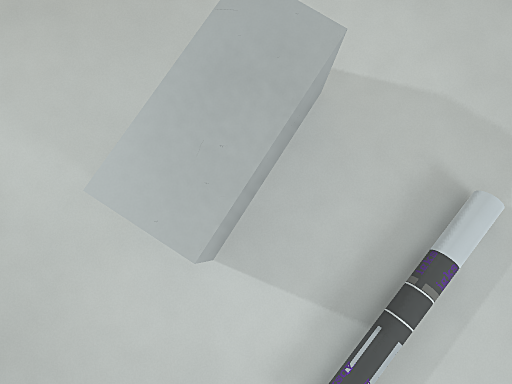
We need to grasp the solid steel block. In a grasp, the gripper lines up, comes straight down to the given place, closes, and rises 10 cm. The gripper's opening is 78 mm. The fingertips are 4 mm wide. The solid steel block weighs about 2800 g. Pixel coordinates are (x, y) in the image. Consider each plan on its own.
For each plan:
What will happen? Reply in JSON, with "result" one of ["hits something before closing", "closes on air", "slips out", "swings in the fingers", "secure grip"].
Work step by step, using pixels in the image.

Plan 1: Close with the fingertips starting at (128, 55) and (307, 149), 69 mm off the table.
Way in: clear.
Between the pads: nothing. They close 7 mm short of it.
Answer: {"result": "closes on air"}

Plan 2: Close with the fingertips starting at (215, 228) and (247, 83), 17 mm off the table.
Way in: a finger hits the solid steel block at (198, 221).
Answer: {"result": "hits something before closing"}
